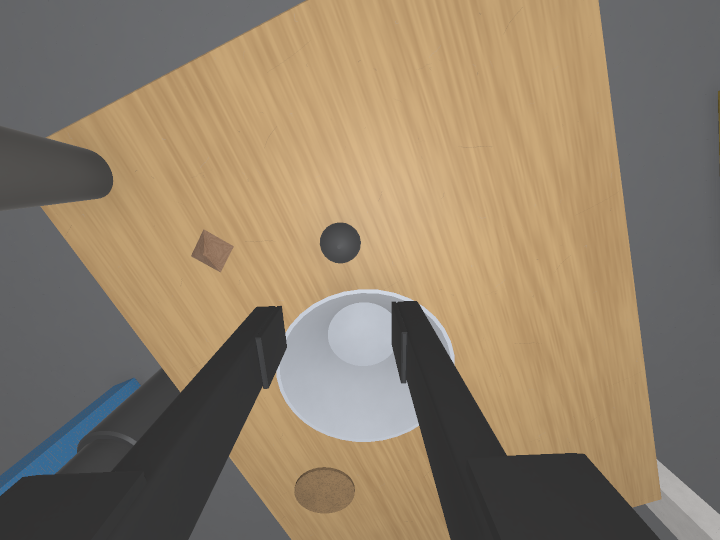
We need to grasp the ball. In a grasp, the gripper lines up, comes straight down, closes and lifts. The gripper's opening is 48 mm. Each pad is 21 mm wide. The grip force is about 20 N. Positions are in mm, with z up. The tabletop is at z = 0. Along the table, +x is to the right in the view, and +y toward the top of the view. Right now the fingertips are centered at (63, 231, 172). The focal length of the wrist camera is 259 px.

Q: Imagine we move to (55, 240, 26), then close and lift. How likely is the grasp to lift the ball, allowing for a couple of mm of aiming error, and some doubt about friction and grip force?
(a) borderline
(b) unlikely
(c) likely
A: a

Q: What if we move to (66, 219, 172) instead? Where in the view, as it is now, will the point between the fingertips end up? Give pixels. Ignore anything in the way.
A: (346, 348)

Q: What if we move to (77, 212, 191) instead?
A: (372, 390)

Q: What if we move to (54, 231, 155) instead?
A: (323, 308)

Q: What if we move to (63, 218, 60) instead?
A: (346, 277)
